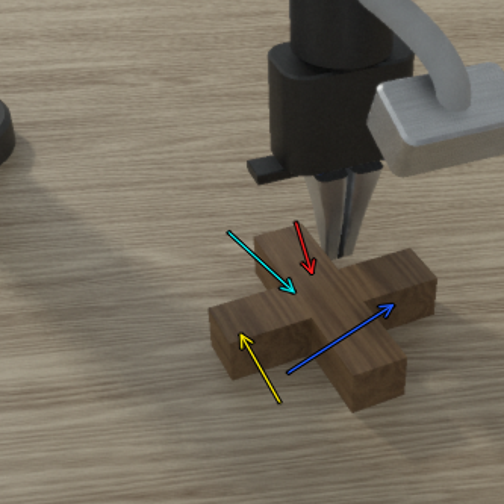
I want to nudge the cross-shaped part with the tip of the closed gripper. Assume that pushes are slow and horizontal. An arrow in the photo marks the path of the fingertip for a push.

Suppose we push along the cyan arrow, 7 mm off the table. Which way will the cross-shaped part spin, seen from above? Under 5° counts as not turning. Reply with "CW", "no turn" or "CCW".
no turn
